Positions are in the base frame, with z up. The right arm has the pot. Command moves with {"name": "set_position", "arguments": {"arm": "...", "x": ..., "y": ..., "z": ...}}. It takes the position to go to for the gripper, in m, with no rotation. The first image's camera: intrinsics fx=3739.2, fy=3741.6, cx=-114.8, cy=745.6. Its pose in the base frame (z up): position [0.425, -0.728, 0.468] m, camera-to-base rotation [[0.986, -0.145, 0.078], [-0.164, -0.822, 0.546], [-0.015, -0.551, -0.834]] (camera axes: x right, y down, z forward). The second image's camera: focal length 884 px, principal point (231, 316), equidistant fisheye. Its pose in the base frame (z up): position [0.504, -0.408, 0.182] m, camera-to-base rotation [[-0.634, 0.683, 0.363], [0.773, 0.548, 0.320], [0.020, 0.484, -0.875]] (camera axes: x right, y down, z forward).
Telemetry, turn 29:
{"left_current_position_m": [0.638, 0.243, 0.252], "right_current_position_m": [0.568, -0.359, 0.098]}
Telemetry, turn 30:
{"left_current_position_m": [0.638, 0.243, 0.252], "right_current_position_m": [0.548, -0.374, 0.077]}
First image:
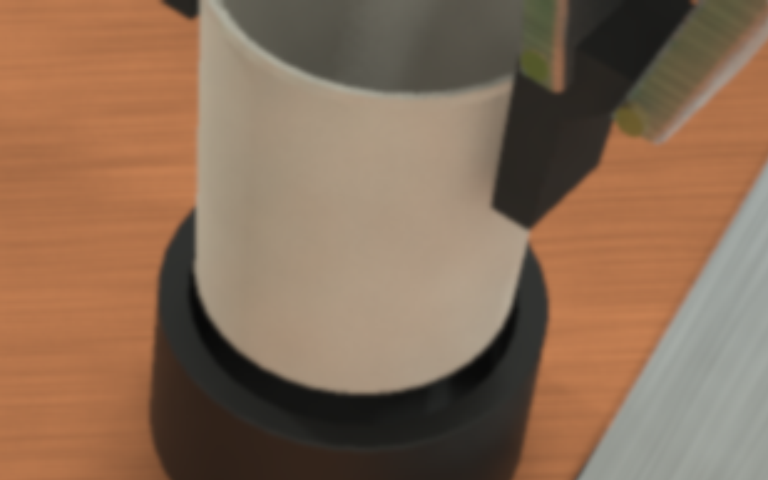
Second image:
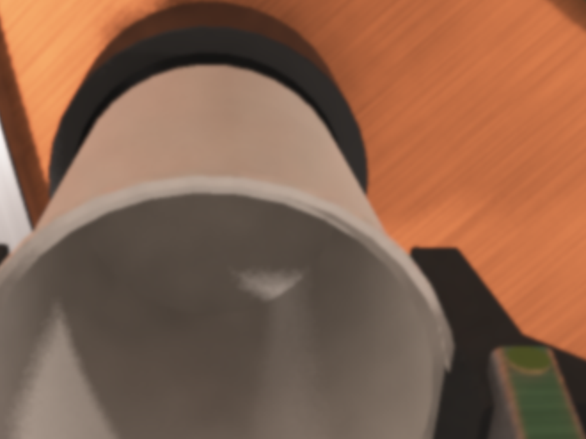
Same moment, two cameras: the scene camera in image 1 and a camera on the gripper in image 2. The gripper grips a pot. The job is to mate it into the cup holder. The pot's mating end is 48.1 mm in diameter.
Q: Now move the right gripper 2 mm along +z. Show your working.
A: Now at [0.548, -0.374, 0.077]
Move by [0.000, 0.000, 0.002]
x: 0.548 + 0.000 = 0.548
y: -0.374 + 0.000 = -0.374
z: 0.077 + 0.002 = 0.079
=> {"name": "set_position", "arguments": {"arm": "right", "x": 0.548, "y": -0.374, "z": 0.079}}
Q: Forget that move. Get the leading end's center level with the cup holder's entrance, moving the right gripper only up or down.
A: {"name": "set_position", "arguments": {"arm": "right", "x": 0.548, "y": -0.374, "z": 0.071}}
